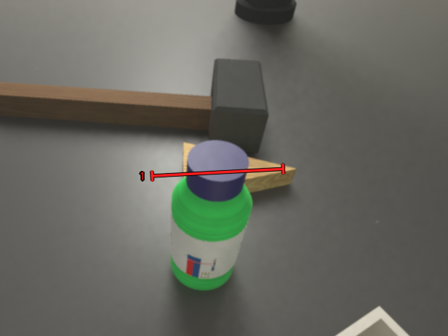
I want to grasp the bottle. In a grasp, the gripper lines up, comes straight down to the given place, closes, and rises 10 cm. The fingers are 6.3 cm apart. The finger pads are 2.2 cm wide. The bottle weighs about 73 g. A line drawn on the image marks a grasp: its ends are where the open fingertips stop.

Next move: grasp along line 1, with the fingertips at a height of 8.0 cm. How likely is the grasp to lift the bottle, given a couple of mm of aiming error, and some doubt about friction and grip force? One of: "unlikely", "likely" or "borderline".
likely
